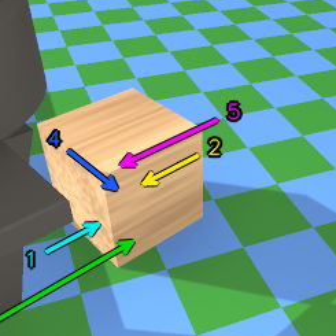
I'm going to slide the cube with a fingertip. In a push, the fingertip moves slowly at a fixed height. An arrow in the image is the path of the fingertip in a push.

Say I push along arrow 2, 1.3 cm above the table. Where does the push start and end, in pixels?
From [197, 156] to [144, 183]

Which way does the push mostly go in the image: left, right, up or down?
left

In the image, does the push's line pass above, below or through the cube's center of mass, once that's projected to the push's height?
Through it

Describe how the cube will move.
It slides along with almost no turn.
